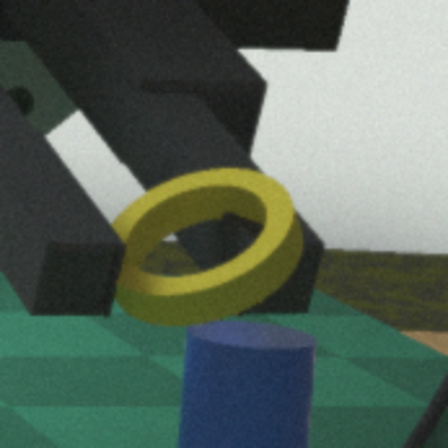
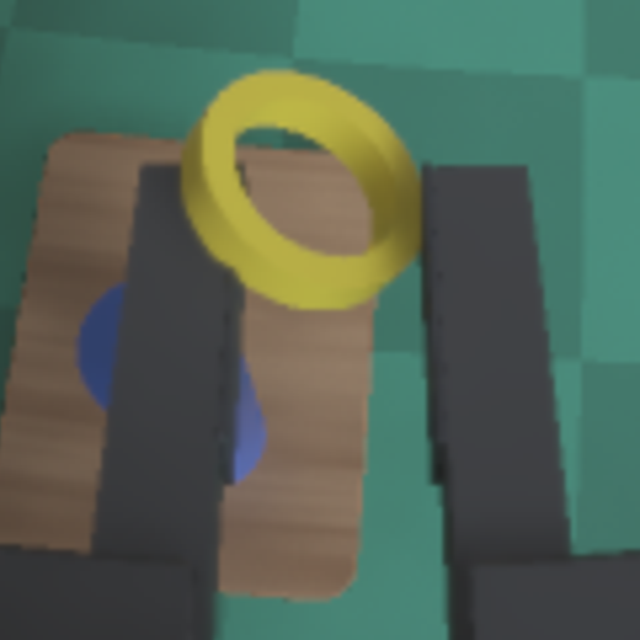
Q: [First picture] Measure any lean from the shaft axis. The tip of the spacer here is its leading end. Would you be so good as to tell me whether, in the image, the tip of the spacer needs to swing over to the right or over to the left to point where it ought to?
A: It needs to swing 19° over to the left.
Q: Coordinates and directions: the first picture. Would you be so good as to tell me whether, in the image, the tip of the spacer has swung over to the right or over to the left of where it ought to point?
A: It has swung 19° over to the right.
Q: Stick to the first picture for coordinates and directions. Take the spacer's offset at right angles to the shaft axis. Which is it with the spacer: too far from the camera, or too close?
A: Too close to the camera, 17.5 mm.
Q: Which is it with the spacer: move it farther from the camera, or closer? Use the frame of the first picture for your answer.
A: Move it farther from the camera, 17.5 mm.
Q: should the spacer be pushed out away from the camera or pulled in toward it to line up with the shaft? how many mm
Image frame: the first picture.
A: pushed out away from the camera, 17.5 mm
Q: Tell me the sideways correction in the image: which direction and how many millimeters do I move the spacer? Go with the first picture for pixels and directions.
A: Right, 6.1 mm
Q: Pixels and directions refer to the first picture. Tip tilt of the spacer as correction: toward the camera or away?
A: As correction, the tip should be tilted 28° toward the camera.
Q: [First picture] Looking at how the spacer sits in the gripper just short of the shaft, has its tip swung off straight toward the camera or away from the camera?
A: Its tip has swung 28° away from the camera.
